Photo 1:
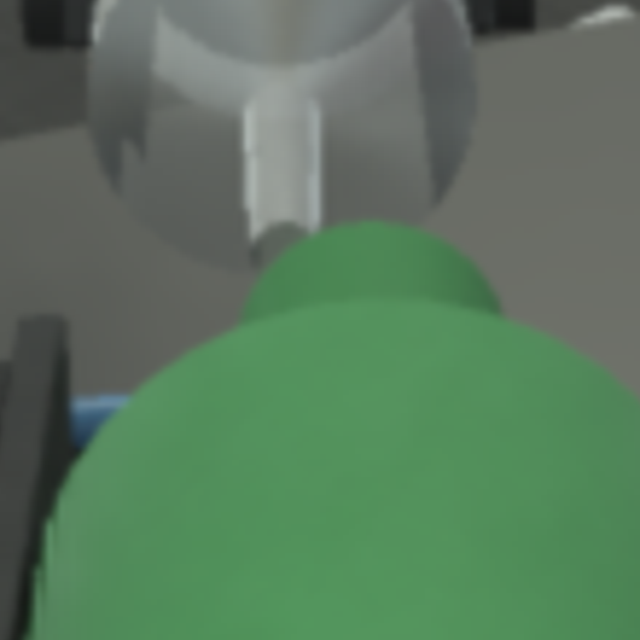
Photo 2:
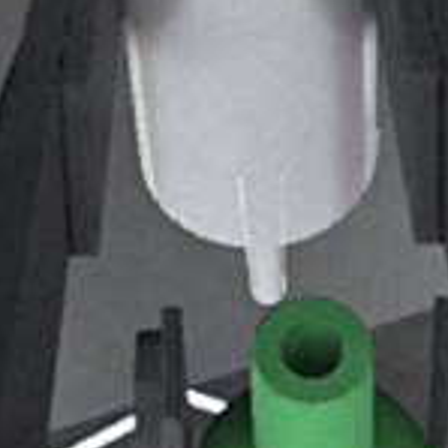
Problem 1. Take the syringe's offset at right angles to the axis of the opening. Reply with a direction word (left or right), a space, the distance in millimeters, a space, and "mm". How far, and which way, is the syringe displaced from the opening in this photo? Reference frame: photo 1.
left 4 mm
